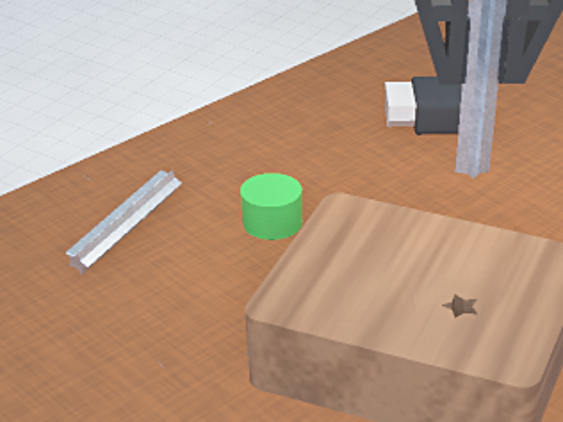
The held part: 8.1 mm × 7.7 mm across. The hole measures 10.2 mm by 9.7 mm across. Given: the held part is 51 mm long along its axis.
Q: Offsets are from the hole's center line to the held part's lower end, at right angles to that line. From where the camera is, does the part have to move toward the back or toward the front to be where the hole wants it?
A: front
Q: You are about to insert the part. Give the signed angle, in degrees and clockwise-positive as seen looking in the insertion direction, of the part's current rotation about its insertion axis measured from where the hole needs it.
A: -23°
